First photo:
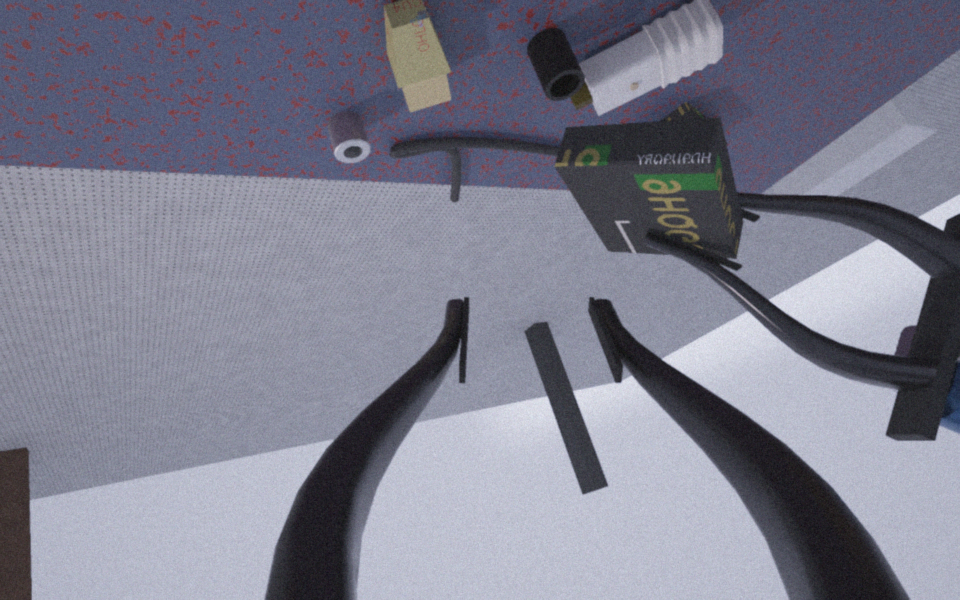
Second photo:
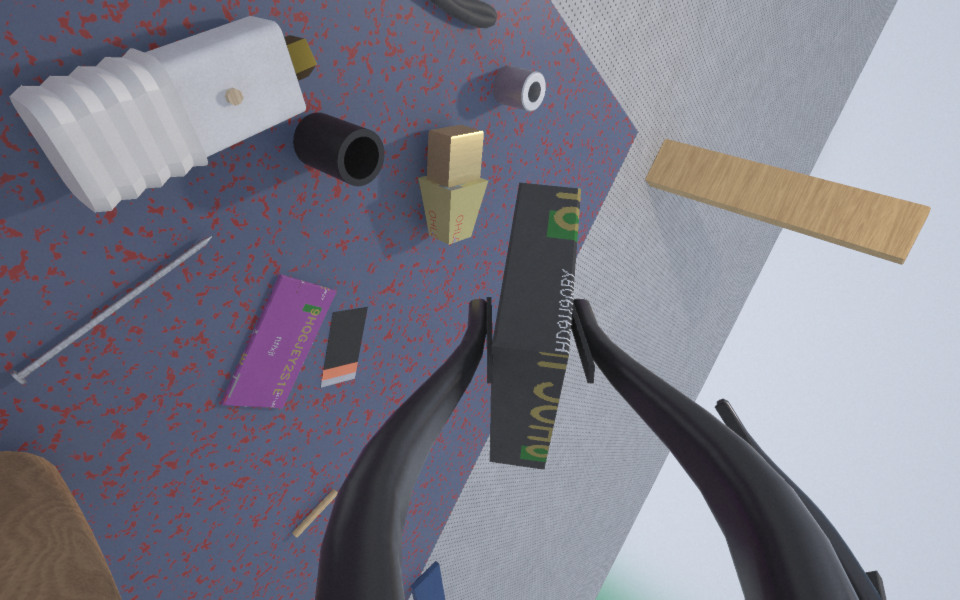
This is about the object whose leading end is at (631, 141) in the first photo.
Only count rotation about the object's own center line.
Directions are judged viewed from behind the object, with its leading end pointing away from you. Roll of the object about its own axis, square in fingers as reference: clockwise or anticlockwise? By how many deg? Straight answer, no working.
9° clockwise

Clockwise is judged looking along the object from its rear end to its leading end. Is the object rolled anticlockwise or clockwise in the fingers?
Clockwise

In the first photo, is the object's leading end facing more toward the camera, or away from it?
Toward
